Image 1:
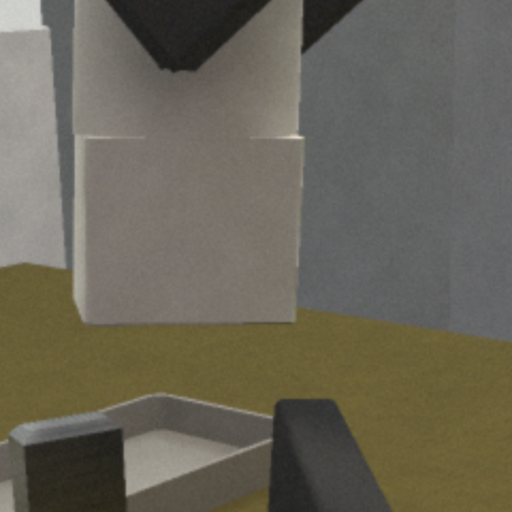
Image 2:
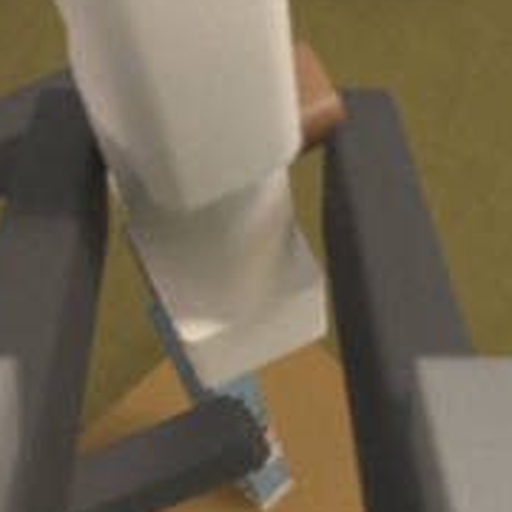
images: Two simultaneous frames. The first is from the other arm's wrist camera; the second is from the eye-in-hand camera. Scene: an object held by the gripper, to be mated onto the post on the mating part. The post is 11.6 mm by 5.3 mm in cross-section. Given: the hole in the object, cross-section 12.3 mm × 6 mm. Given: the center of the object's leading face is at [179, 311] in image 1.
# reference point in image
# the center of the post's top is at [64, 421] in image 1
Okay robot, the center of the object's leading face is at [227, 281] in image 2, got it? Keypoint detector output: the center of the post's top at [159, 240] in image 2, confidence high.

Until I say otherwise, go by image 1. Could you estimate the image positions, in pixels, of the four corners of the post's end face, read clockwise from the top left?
[20, 424], [98, 411], [108, 417], [29, 431]
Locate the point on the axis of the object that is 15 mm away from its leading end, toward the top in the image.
[183, 176]
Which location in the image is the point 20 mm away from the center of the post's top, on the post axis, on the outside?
[51, 241]
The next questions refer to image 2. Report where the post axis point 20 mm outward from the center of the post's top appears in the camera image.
[132, 174]
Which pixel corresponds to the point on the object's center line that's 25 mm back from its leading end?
[208, 205]
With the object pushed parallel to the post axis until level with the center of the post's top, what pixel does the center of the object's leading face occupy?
[237, 312]
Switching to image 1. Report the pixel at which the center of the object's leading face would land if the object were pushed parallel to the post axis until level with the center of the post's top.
[183, 398]
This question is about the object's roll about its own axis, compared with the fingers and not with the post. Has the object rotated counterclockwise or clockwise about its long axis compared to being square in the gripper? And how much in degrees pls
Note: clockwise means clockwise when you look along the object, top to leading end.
24.7° counterclockwise
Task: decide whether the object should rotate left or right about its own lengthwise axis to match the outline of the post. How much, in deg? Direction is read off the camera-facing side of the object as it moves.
17.6° right
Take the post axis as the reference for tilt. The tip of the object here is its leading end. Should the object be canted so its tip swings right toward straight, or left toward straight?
Right
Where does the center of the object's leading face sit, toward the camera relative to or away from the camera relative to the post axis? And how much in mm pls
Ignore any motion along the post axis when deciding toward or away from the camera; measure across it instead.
6.4 mm away
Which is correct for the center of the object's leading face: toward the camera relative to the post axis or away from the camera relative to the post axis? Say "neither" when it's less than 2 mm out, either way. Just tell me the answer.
away
